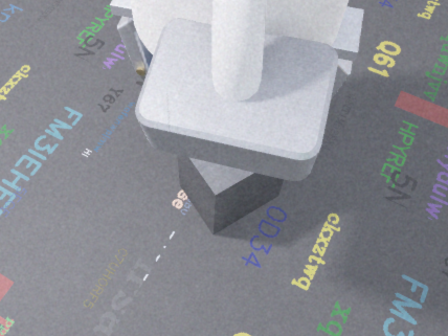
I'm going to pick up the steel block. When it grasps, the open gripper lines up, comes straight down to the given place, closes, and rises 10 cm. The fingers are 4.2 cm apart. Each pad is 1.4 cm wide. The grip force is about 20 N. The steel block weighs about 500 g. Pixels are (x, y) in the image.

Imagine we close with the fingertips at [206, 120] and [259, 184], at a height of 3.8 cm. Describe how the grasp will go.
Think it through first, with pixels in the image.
Way in: clear.
The fingers overlap it by 0.9 cm from their tips.
Width at the pads: 3.2 cm
Once gripped, the pads press on it head-on.
Weight: about 500 g
Center of mass: [231, 169], 0.1 cm horizontally from the middle of where it's gripped
The pads can hold that.
Answer: It's held firmly, and lifts cleanly.
